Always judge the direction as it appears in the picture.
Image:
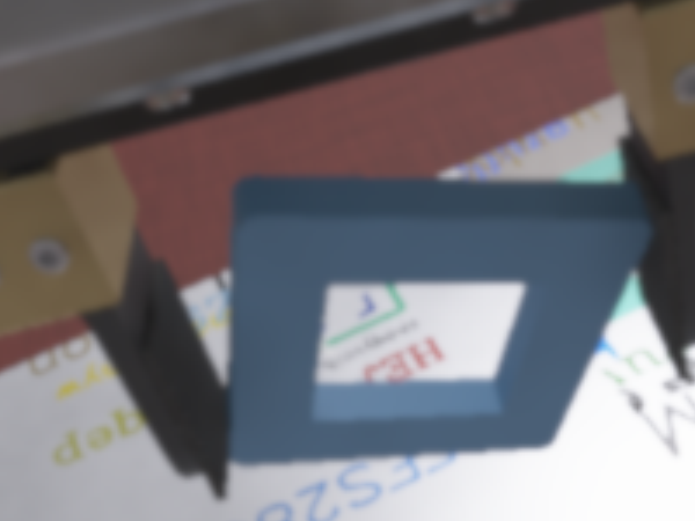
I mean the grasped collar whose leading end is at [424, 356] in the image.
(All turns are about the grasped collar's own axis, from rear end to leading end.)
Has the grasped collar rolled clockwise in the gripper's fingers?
yes
